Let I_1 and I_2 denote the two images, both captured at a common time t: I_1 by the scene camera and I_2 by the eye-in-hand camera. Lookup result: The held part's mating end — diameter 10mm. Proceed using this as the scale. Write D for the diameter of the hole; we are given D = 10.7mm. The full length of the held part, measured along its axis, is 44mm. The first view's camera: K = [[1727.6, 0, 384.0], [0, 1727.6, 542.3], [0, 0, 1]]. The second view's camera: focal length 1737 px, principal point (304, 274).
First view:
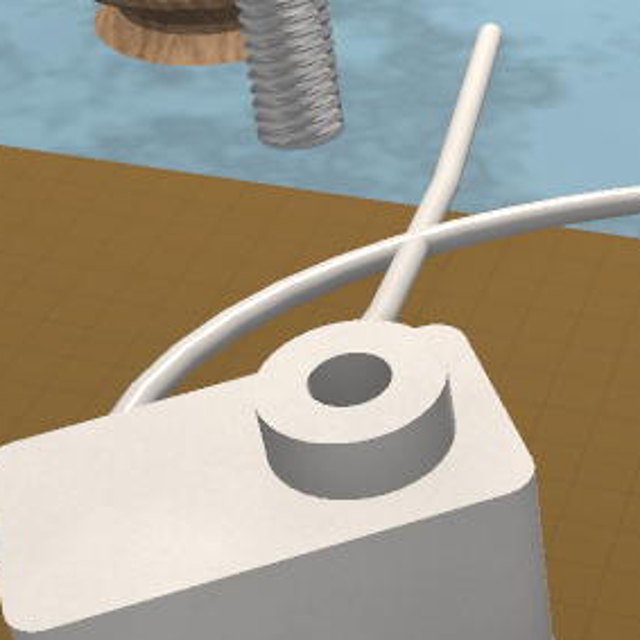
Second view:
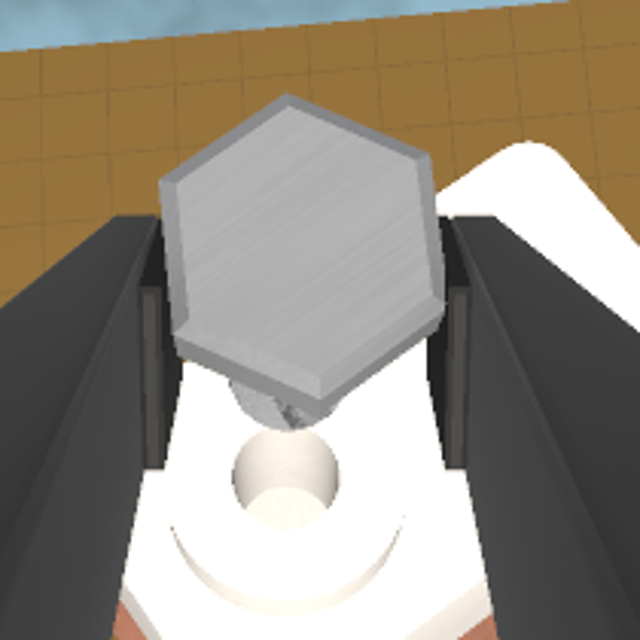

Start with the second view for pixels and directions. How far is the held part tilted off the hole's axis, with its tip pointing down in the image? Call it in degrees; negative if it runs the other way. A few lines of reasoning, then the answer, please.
Tip at (287, 372)
30 mm back along its center line: (297, 291)
If it were straight, that would be at (288, 227)
The difference has a component of 61.8 px down in the image
At about 14.52 px/mm, that's 61.8 / 14.52 = 4.3 mm
Its tail end leans asin(4.3 / 30) = 8° that way, so its tip points up in the image
=> -8
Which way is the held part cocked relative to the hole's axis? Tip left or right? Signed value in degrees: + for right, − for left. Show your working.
Tip at (287, 372)
30 mm back along its center line: (297, 291)
If it were straight, that would be at (288, 227)
The difference has a component of 9.5 px right
At about 15.63 px/mm, that's 9.5 / 15.63 = 0.6 mm
Its tail end leans asin(0.6 / 30) = 1° that way, so its tip points left
=> -1
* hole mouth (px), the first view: (349, 379)
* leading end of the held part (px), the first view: (301, 133)
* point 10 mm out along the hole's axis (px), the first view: (336, 313)
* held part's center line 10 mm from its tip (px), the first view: (289, 44)
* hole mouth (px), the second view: (285, 476)
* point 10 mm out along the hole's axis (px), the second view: (285, 449)
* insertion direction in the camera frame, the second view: [-0.01, 0.36, 0.93]
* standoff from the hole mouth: 34.3 mm
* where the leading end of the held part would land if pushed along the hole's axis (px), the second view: (287, 479)
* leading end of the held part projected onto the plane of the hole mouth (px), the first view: (349, 377)
